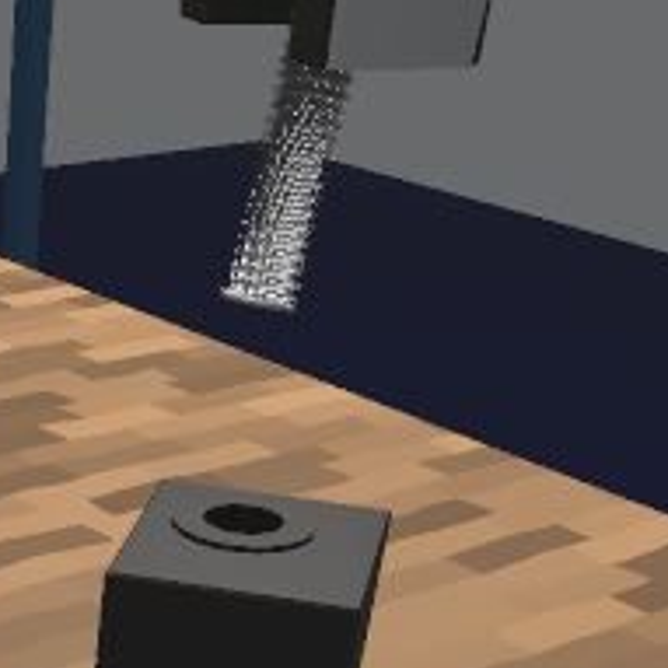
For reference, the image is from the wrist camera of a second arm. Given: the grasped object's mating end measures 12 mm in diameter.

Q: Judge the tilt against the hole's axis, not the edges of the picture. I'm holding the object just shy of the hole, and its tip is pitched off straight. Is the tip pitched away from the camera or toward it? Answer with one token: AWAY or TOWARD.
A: TOWARD
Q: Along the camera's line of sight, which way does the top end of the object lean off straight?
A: Away from the camera
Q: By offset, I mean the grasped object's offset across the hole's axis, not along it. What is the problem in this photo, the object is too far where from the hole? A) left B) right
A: A
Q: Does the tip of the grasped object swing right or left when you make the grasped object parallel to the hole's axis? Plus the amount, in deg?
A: 7° right
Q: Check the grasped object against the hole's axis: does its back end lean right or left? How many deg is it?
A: 7° right
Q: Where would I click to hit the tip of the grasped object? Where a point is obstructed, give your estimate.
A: (257, 305)
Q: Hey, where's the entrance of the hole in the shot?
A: (243, 519)
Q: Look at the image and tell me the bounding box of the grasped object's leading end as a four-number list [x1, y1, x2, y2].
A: [220, 297, 293, 313]
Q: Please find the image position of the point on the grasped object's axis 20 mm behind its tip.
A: (294, 158)
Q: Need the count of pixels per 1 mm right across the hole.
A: 6.1
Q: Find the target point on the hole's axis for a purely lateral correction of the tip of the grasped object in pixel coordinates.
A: (275, 309)
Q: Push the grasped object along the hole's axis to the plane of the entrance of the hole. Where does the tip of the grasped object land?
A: (227, 514)
